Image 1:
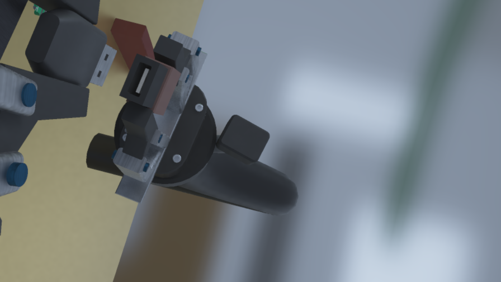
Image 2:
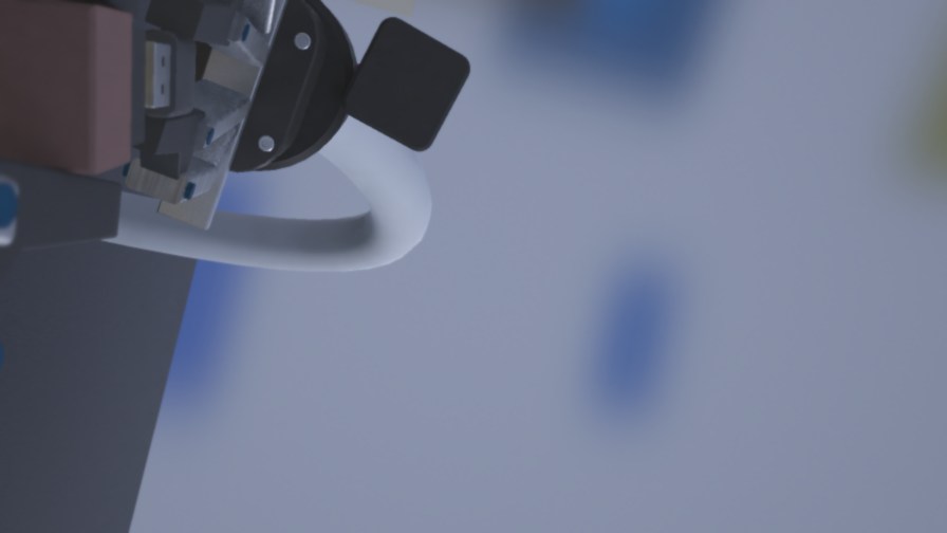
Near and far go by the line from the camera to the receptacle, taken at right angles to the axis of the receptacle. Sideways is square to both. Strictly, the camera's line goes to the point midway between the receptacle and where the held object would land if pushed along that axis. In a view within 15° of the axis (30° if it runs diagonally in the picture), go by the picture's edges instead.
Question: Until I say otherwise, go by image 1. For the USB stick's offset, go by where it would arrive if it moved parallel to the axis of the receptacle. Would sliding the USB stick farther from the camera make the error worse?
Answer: Yes
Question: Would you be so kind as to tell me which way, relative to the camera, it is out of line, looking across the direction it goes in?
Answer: Away from the camera
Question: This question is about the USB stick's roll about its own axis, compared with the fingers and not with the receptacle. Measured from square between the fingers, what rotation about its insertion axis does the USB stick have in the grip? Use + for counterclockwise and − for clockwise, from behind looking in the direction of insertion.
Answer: -16°
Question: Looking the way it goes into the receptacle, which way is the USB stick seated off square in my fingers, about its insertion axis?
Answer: Clockwise
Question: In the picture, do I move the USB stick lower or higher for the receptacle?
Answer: Move it higher in the picture.
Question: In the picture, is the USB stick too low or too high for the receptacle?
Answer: It's too low in the picture.
